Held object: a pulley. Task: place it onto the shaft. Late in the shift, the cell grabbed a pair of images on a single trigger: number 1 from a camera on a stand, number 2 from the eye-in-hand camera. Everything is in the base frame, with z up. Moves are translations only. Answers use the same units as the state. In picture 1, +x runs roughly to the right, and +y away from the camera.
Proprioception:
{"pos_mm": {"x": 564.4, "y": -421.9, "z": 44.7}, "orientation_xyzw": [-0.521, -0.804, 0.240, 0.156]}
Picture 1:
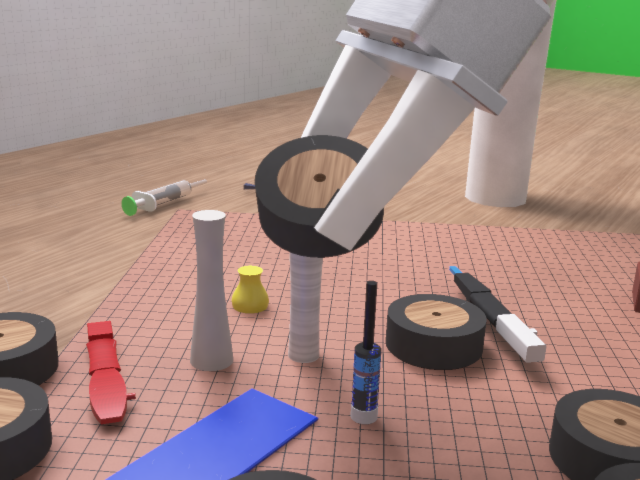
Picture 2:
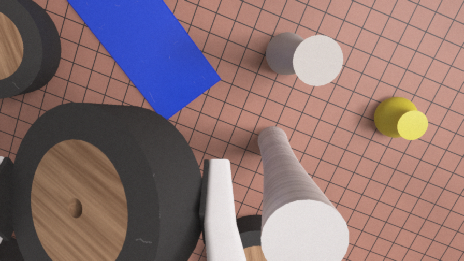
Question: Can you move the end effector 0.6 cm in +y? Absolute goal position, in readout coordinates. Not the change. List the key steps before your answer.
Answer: Now at {"x": 564.4, "y": -421.9, "z": 44.7}
Move by {"x": 0.0, "y": 6.0, "z": 0.0}
x: 564.4 + 0.0 = 564.4
y: -421.9 + 6.0 = -415.9
z: 44.7 + 0.0 = 44.7
Answer: {"x": 564.4, "y": -415.9, "z": 44.7}
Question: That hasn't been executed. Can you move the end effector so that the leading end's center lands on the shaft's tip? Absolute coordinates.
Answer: {"x": 585.9, "y": -424.7, "z": 17.5}
